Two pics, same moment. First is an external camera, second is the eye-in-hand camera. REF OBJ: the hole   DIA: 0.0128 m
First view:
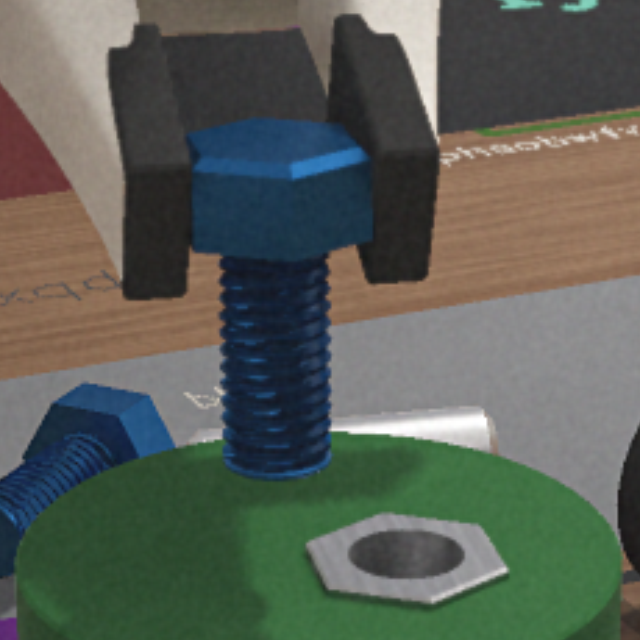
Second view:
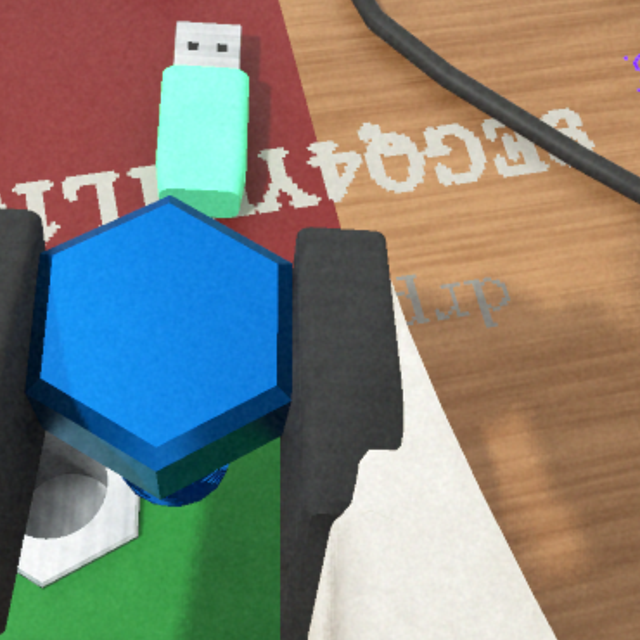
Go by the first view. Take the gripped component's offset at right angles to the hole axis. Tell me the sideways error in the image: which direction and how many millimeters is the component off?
Left, 13.9 mm
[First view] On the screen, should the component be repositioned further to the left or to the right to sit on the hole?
It should be repositioned further to the right.
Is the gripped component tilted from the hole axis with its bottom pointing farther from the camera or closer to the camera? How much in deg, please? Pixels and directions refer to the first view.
Closer, 2°
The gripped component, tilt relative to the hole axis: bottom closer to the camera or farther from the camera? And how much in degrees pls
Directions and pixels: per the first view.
Closer, 2°
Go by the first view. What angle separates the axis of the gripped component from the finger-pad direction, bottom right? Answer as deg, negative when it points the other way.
0
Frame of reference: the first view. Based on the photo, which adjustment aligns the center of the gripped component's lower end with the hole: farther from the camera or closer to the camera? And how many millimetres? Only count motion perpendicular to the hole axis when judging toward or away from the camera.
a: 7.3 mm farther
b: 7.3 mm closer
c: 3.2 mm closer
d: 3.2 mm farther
d
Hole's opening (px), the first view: (406, 553)
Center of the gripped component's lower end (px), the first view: (277, 462)
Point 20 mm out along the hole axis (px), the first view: (407, 384)
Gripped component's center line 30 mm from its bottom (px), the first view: (273, 193)
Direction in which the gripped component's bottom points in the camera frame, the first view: [0.00, 0.95, 0.30]
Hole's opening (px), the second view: (51, 483)
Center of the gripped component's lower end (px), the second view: (174, 452)
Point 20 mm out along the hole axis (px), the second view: (23, 426)
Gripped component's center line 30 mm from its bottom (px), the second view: (165, 348)
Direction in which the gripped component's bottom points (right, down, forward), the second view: [-0.08, 0.37, 0.93]
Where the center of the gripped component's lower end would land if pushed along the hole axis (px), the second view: (176, 484)
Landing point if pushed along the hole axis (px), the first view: (278, 567)
